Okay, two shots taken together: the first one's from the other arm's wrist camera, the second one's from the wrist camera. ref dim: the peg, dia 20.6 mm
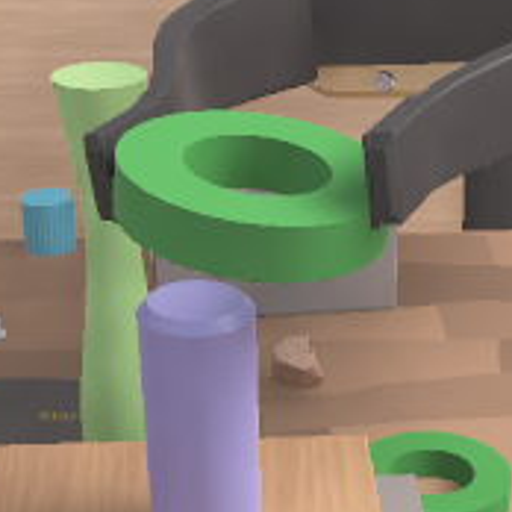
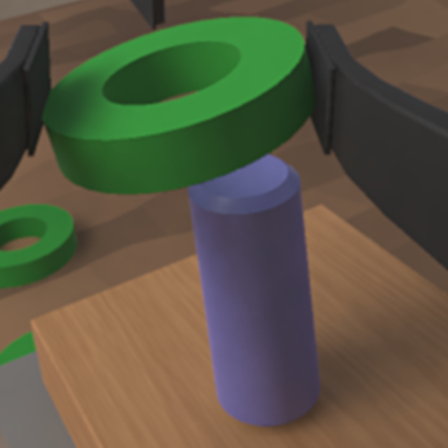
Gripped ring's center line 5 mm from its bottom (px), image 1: x=254, y=191
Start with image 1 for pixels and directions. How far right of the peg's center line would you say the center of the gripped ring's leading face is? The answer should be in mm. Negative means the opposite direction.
10
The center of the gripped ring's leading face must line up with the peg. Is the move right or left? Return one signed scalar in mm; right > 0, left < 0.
-10
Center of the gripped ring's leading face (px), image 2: x=186, y=121
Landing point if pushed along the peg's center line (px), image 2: x=196, y=193
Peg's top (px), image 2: x=242, y=174
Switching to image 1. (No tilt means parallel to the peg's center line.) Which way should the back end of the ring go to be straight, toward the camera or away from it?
Away from the camera, by 3.4°.
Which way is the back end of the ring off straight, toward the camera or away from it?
Toward the camera, by 3.4°.
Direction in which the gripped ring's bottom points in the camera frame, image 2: [0.26, 0.92, 0.29]
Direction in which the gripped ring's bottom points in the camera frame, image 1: [-0.14, 0.81, 0.58]
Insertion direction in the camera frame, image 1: [-0.01, 0.84, 0.54]
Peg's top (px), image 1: x=195, y=299
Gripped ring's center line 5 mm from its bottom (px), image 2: x=178, y=96
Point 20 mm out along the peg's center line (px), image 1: x=189, y=187
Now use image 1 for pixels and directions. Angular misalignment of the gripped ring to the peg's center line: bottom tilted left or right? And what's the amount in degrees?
Left, 7.0°
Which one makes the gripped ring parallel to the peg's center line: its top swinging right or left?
Left
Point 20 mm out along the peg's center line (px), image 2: x=230, y=73
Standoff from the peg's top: 14 mm
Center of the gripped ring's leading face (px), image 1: x=251, y=219
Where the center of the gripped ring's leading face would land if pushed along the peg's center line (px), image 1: x=253, y=296
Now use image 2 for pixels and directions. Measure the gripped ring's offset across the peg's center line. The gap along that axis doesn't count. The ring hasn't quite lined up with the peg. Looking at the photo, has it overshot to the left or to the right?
It has overshot to the left.
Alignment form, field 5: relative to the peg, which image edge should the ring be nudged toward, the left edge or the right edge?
Right edge
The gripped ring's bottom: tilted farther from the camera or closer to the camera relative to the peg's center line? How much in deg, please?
0.0°
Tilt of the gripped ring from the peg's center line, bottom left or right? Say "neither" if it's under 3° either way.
Right
